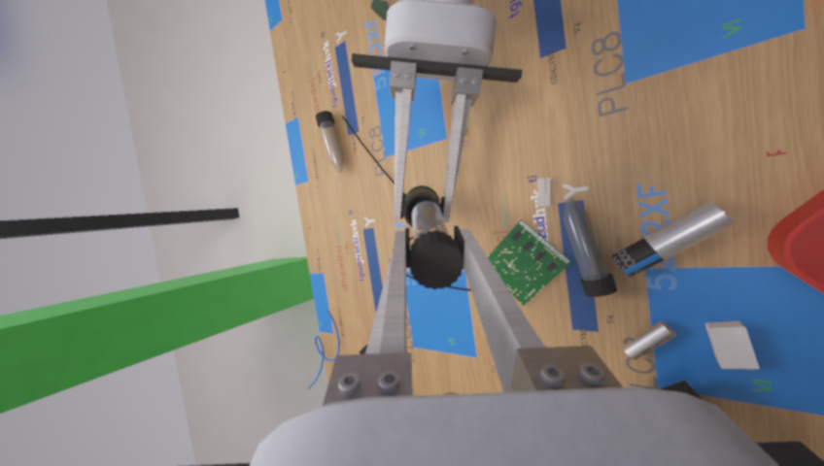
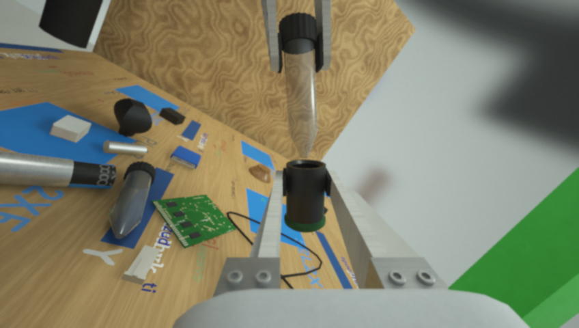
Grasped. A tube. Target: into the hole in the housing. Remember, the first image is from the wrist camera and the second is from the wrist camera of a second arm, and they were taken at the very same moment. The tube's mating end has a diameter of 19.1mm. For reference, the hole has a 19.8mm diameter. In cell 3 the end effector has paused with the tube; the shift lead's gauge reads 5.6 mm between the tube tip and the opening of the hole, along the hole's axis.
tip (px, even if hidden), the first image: (425, 206)
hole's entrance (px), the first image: (422, 211)
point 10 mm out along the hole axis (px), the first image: (422, 214)
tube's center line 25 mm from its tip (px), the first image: (427, 219)
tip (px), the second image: (304, 157)
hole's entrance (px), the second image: (305, 163)
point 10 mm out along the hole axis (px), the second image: (306, 149)
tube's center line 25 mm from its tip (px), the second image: (302, 119)
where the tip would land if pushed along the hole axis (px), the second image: (304, 165)
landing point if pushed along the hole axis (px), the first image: (424, 205)
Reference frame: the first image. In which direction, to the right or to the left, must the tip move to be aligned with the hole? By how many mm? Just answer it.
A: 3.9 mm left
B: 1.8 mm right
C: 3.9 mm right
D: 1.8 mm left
D
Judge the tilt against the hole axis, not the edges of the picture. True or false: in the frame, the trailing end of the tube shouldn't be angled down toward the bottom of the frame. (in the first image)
True
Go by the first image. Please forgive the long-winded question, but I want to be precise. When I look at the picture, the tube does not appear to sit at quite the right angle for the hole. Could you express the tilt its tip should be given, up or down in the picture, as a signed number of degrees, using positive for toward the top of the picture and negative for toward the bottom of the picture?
-9.4°
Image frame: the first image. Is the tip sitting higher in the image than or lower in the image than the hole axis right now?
higher
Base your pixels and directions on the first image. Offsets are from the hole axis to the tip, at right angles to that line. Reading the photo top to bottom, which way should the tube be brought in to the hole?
Toward the bottom
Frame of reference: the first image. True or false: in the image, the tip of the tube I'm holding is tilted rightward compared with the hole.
False
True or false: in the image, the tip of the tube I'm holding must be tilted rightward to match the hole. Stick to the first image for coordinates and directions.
True
